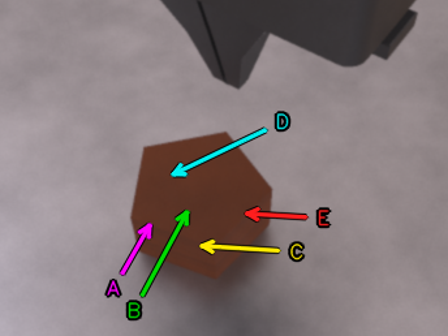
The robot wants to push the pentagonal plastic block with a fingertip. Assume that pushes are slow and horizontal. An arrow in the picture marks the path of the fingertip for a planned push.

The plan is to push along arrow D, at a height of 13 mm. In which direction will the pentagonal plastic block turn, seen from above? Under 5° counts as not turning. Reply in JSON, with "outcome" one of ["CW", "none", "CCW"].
{"outcome": "CCW"}
